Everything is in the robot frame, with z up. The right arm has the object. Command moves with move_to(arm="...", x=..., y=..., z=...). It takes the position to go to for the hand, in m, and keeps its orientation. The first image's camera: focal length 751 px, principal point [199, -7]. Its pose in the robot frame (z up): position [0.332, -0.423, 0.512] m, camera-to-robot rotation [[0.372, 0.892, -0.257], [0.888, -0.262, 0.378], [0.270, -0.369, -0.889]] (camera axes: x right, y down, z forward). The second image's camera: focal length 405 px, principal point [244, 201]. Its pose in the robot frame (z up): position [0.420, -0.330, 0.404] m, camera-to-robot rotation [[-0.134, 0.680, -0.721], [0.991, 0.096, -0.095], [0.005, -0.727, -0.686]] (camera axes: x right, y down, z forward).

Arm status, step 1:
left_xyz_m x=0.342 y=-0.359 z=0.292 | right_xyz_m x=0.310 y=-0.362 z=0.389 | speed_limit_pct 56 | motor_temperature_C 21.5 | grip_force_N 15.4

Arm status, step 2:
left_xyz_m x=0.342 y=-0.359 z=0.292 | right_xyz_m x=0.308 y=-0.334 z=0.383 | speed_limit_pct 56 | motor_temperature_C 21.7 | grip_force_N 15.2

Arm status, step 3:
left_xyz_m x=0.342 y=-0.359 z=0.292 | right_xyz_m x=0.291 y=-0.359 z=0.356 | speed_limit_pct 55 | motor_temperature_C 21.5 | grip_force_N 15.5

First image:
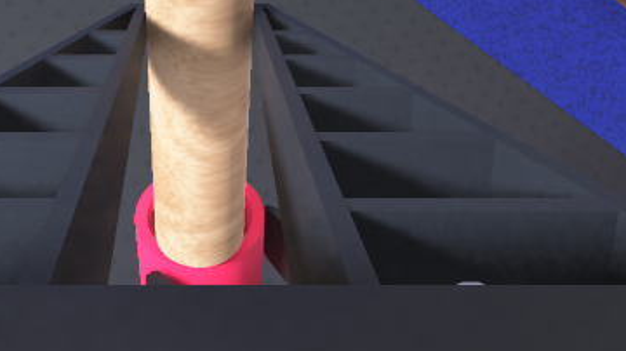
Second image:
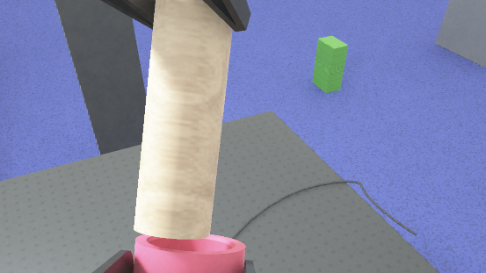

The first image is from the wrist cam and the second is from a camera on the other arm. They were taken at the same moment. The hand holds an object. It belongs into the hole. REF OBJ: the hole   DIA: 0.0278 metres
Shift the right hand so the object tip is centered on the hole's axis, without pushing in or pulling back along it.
move_to(arm="right", x=0.284, y=-0.355, z=0.351)
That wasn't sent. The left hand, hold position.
move_to(arm="left", x=0.342, y=-0.359, z=0.292)
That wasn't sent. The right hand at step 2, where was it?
x=0.308 y=-0.334 z=0.383
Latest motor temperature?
21.5 C
